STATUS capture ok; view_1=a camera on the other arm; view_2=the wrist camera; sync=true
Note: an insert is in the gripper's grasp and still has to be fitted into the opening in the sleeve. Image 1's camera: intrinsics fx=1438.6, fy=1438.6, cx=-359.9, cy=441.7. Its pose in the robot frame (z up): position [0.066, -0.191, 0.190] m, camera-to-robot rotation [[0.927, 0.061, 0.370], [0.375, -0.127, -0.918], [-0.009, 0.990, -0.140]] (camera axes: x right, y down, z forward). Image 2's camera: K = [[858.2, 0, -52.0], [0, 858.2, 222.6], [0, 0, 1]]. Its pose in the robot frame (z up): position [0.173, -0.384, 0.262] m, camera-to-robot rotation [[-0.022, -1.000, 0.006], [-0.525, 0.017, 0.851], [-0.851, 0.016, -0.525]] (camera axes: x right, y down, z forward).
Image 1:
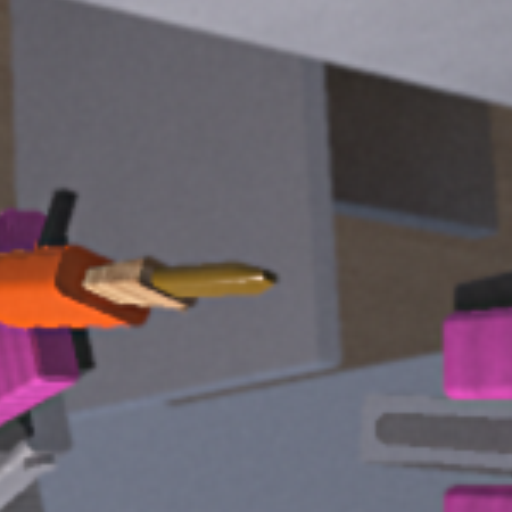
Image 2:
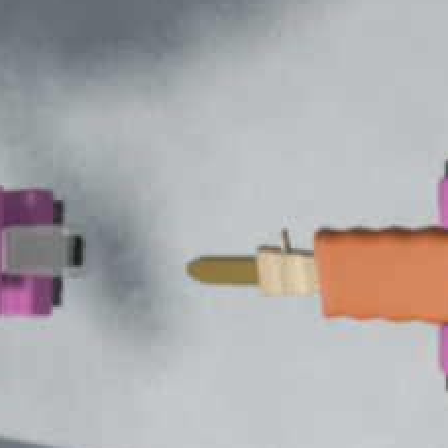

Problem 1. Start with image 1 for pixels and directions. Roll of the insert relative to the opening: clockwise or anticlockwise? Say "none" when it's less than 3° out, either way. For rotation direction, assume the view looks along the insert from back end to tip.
Anticlockwise
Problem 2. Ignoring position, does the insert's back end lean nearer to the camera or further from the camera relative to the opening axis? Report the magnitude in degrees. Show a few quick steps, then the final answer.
Tip at (270, 276)
30 mm back along its center line: (56, 288)
If it were straight, that would be at (56, 288)
The difference has a component of 0.0 px further from the camera
At about 7.59 px/mm, that's 0.0 / 7.59 = 0.0 mm
Its back end leans asin(0.0 / 30) = 0° that way
Answer: 0°
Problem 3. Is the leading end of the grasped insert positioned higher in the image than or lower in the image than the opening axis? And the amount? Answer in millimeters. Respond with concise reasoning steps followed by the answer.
Tip at (270, 276), opening at (398, 428)
Gap along the axis ≈ 11.9 mm
Pushed straight in, it lands at (383, 270)
Its miss has a component of 158.5 px toward the top of the picture
Scale that way ≈ 12.21 px/mm
Offset = 158.5 / 12.21 = 13.0 mm
Answer: 13.0 mm higher
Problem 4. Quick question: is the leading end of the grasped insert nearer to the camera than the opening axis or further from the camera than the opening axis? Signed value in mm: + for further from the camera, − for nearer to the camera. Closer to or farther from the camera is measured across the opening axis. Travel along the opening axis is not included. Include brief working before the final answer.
Image 1: tip at (270, 276), opening at (398, 428)
Image 2: tip at (188, 269), opening at (78, 251)
Let g be the gap along the axis, d the offset away from image 1's camera, and s the offset downward in image 1
s ≈ -13.0 mm
In image 1 it looks 11.1 mm out along the axis: 0.76 g - 0.65 d - 0.04 s = 11.1
In image 2 it looks 2.9 mm across the axis (down is positive): -1.0 d - 0.04 s = 2.9
Solving: g = 11.9 mm, d = -2.4 mm
Answer: -2.4
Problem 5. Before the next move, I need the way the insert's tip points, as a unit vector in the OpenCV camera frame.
[0.37, 0.06, -0.93]
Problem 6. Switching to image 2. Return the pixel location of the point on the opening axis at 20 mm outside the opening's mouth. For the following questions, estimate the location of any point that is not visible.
(188, 251)
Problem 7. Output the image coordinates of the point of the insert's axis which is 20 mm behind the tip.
(311, 272)
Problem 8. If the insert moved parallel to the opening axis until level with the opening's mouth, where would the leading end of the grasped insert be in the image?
(126, 268)
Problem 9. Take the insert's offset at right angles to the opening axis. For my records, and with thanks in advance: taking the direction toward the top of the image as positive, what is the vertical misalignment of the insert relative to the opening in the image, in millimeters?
-2.7 mm
